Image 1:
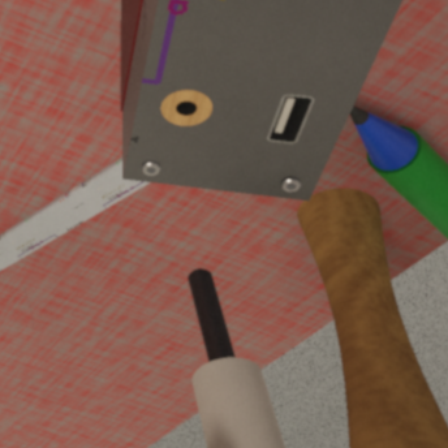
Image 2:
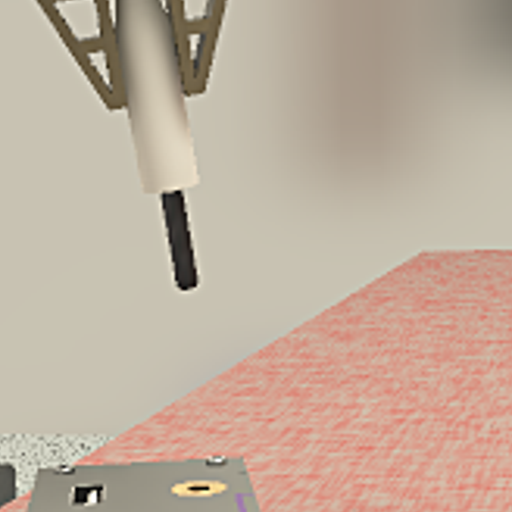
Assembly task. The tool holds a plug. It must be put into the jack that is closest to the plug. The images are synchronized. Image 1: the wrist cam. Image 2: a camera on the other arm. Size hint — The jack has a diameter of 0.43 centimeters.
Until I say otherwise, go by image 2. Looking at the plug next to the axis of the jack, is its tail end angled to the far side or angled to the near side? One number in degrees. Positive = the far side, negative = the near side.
-5.5

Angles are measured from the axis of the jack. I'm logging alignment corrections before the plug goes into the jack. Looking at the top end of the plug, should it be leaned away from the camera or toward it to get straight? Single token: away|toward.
away

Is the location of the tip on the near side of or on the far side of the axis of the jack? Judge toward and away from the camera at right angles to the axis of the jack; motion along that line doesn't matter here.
far side

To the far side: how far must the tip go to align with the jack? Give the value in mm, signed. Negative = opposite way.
-2.3
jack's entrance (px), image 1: [186, 108]
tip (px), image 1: [199, 273]
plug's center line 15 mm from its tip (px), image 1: [221, 358]
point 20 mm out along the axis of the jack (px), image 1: [193, 186]
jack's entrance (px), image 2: [199, 488]
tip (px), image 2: [188, 287]
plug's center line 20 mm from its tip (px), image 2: [168, 176]
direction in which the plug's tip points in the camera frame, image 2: [0.17, 0.92, 0.34]
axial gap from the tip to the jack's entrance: 36.5 mm
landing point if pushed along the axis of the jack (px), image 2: [198, 485]
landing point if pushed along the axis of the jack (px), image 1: [184, 116]

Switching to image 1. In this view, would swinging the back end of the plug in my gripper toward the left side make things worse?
No

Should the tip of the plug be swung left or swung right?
It should be swung right.
